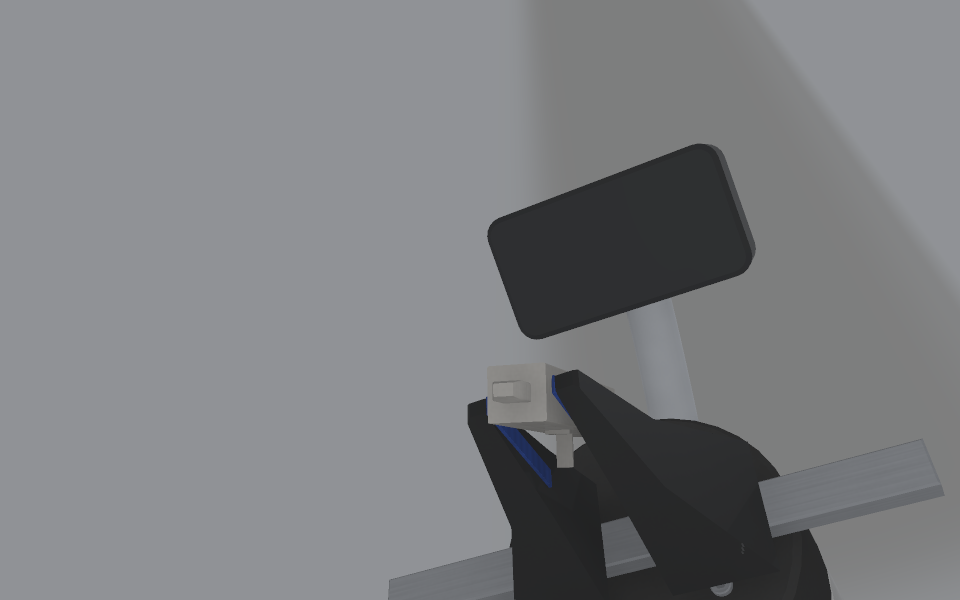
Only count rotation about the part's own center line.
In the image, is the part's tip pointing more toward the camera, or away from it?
toward

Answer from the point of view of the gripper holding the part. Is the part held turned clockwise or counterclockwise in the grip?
counterclockwise
